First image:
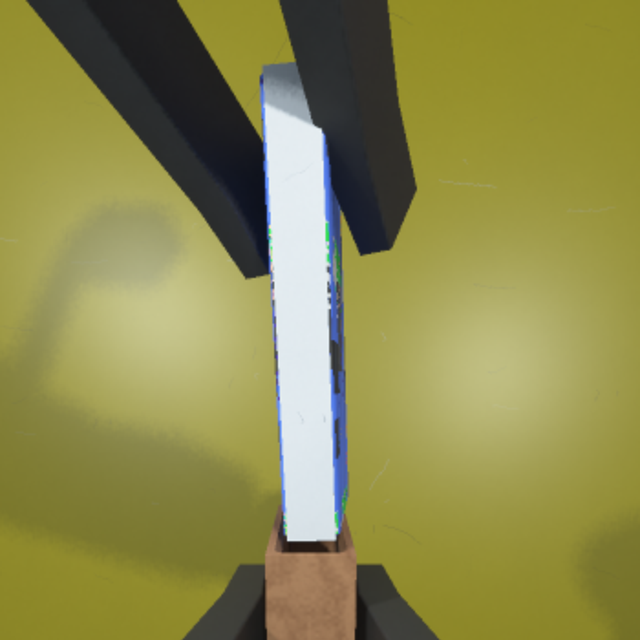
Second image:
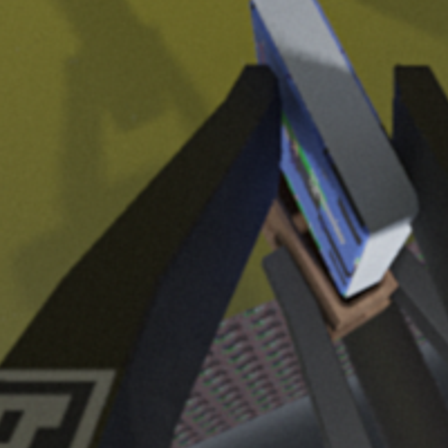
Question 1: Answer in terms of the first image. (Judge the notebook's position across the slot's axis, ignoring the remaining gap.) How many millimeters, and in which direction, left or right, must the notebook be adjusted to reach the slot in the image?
2.8 mm, left

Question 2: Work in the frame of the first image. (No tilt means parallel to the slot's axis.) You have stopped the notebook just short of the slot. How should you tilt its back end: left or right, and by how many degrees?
Right, 2°

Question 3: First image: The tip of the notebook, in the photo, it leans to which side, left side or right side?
right

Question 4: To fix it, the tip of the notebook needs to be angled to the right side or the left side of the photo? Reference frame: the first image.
It needs to be angled to the left side.
